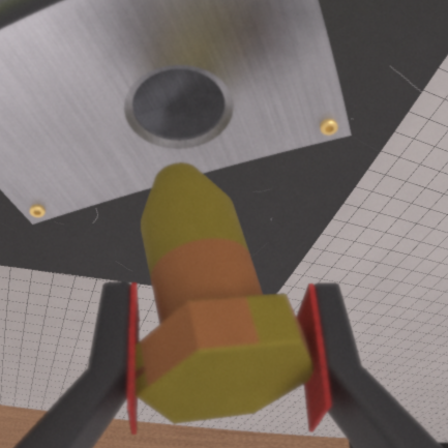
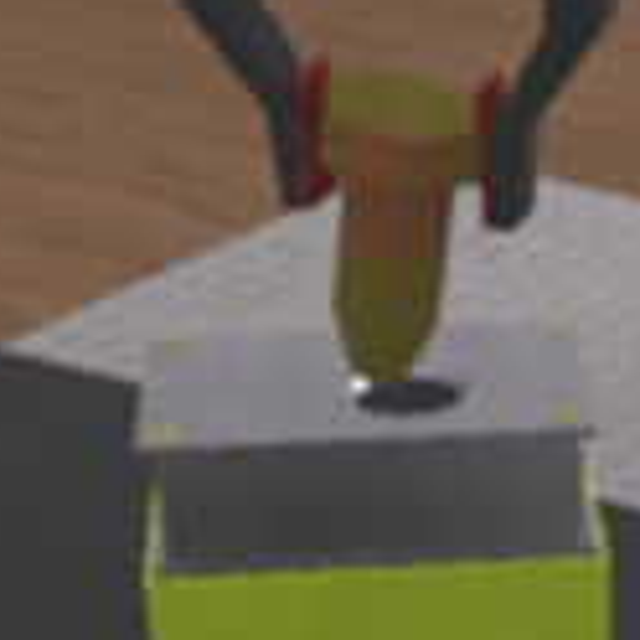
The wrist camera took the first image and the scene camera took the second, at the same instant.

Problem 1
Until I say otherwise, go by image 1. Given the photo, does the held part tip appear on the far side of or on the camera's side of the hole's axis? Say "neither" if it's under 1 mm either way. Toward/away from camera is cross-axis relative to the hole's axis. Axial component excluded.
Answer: Far side

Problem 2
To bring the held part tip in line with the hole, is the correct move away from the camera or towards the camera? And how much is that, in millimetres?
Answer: 15.2 mm towards

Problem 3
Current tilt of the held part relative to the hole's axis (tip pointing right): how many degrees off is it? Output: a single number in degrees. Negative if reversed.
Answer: -10.0

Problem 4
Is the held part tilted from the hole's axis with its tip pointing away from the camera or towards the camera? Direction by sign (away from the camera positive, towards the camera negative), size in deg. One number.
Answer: +0.5
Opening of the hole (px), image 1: [178, 109]
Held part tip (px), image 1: [177, 179]
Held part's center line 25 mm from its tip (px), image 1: [196, 253]
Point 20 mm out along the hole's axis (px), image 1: [180, 162]
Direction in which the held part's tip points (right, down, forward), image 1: [-0.17, -0.84, 0.52]
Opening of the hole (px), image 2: [407, 391]
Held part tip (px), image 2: [379, 372]
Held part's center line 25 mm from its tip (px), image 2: [390, 265]
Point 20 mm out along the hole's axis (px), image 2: [402, 307]
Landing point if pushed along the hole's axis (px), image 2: [382, 418]
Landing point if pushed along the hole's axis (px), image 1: [176, 152]

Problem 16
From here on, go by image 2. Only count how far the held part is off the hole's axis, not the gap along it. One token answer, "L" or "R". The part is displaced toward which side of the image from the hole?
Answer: L
